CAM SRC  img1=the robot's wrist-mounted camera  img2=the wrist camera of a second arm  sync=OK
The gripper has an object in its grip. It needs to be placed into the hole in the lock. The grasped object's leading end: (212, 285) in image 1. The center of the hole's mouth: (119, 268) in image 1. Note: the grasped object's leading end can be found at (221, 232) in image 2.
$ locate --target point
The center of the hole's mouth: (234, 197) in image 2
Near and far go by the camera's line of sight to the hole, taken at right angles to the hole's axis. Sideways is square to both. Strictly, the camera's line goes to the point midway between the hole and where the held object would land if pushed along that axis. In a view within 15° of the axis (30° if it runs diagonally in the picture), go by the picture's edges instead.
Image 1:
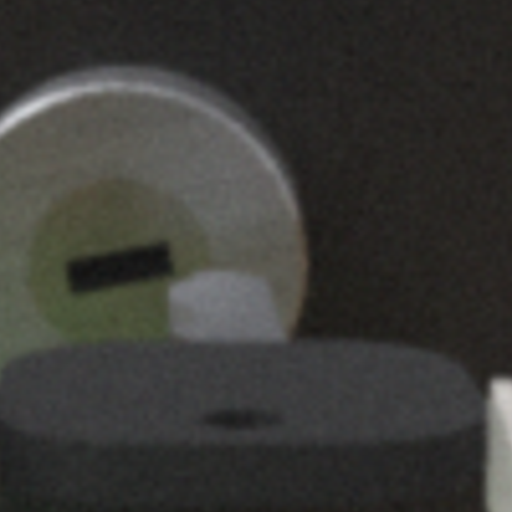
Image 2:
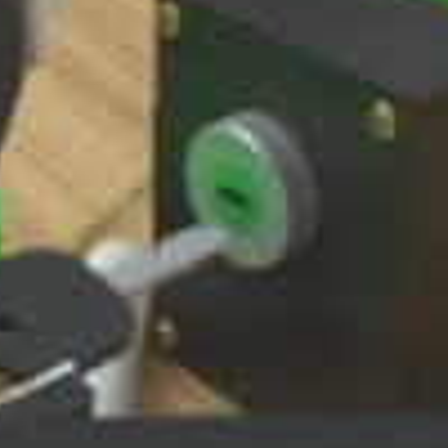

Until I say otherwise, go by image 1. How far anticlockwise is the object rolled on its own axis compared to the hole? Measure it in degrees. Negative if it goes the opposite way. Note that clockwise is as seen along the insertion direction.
-12
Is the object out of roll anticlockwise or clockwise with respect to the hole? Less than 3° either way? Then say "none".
Clockwise
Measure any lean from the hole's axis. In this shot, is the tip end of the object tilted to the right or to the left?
It's tilted to the left.
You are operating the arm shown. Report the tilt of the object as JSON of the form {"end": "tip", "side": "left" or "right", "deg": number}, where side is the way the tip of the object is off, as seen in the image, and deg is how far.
{"end": "tip", "side": "left", "deg": 3}
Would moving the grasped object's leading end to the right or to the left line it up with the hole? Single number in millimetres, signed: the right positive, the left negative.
-6.4
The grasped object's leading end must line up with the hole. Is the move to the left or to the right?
Left
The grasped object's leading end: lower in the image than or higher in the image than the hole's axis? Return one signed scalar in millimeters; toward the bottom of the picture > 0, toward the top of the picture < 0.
-0.9
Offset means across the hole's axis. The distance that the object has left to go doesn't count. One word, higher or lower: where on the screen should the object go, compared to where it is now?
lower
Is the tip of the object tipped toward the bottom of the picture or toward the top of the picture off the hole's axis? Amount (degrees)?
4° down
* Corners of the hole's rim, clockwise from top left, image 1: (63, 261), (167, 240), (175, 275), (71, 296)
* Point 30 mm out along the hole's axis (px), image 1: (92, 396)
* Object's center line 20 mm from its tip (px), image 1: (224, 346)
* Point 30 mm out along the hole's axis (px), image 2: (91, 262)
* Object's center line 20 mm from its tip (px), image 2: (129, 274)
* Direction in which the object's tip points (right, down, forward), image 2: [0.64, -0.15, 0.76]
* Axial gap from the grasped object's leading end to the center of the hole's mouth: 8.8 mm
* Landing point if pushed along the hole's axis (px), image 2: (260, 213)
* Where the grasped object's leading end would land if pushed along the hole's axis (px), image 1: (214, 253)
